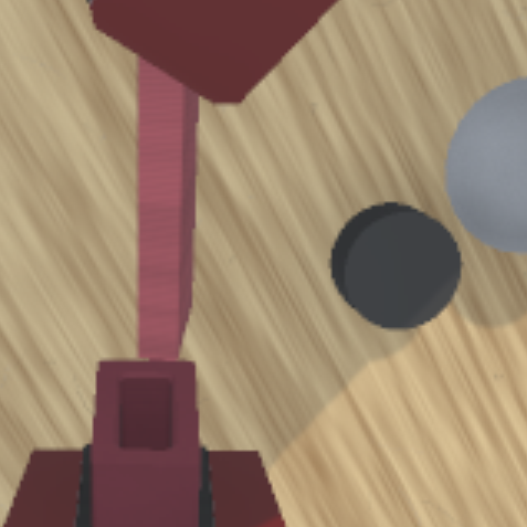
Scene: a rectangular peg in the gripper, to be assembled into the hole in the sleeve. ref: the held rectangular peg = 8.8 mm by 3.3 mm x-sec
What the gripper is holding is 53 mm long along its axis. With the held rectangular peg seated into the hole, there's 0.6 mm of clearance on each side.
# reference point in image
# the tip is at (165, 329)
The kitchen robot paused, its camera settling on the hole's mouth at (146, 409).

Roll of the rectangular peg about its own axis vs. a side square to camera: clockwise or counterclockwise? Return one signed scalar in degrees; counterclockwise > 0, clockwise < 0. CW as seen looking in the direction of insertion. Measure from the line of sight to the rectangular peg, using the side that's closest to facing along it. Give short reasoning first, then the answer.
Across its tip, its midline runs from (146, 327) to (185, 331)
Square to the camera, that would run from (145, 329) to (185, 329)
So it's rolled about 9° clockwise
Final answer: -9
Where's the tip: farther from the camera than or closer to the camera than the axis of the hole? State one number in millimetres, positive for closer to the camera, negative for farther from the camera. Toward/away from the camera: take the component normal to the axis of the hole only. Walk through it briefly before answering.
Tip at (165, 329), hole at (146, 409)
Gap along the axis ≈ 7.8 mm
Pushed straight in, it lands at (164, 404)
Its miss has a component of 5.0 px farther from the camera
Scale that way ≈ 7.18 px/mm
Offset = 5.0 / 7.18 = 0.7 mm
Final answer: -0.7
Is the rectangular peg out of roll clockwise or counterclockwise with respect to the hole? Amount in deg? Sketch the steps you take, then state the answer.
Across its tip, its midline runs from (146, 327) to (185, 331)
Matched to the hole, that would run from (145, 329) to (185, 329)
So it's rolled about 10° clockwise
Final answer: clockwise, 10°
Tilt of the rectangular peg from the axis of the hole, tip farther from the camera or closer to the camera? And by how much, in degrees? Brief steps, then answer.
If it were straight, the rectangular peg would be seen about 56° from end-on
It's seen about 56° from end-on
Its back end leans 56 - 56 = 0°
Final answer: 0°
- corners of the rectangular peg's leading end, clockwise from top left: (155, 299), (192, 303), (177, 361), (136, 357)
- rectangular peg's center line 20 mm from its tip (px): (169, 107)
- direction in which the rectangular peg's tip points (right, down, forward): [-0.01, 0.88, 0.48]
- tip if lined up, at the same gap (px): (146, 333)
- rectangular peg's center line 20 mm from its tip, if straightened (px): (169, 107)
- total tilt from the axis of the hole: 0°
